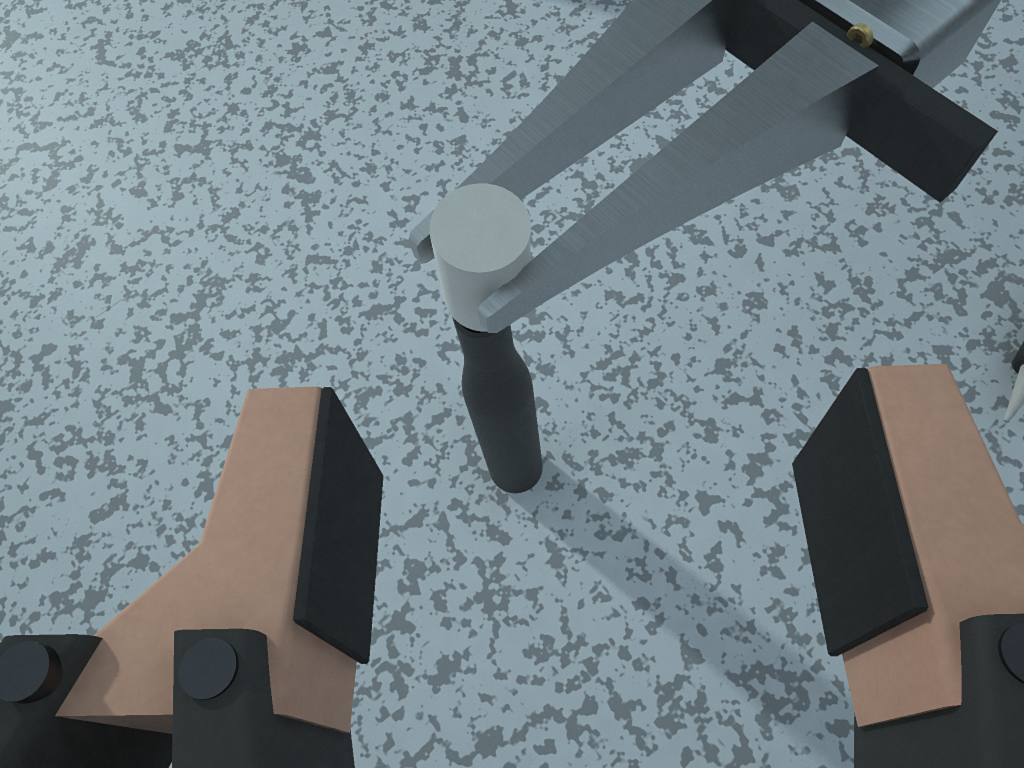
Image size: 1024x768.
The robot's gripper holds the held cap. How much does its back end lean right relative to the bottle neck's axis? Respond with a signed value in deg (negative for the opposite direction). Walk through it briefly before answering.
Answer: Bottom at x=486, y=292
20 mm back along its center line: x=481, y=244
If it were straight, that would be at x=475, y=238
The difference has a component of 4.9 px right
At about 5.43 px/mm, that's 4.9 / 5.43 = 0.9 mm
Its back end leans asin(0.9 / 20) = 3° that way, so its bottom points left
Answer: 3
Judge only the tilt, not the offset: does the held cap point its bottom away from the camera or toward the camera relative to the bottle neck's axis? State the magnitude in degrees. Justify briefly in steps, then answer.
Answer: If it were straight, the held cap would be seen about 31° from end-on
It's seen about 26° from end-on
Its back end leans 31 - 26 = 5° toward the camera, so its bottom points away from the camera
Answer: Away, 5°
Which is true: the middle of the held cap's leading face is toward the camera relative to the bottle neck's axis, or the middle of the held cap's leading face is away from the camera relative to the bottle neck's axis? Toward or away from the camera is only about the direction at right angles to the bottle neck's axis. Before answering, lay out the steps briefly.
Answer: Bottom at x=486, y=292, bottle neck at x=480, y=312
Gap along the axis ≈ 9.2 mm
Pushed straight on, it lands at x=491, y=313
Its miss has a component of 3.3 px toward the camera
Scale that way ≈ 4.0 px/mm
Offset = 3.3 / 4.0 = 0.8 mm
Answer: Toward
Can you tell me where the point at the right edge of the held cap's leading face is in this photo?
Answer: x=528, y=284
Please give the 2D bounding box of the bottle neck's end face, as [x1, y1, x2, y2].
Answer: [452, 288, 508, 337]
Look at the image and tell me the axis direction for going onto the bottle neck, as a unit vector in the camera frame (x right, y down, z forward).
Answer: [0.07, 0.39, 0.92]
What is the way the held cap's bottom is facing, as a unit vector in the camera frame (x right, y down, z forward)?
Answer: [0.01, 0.33, 0.94]
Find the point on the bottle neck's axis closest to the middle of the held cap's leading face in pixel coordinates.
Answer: x=475, y=291
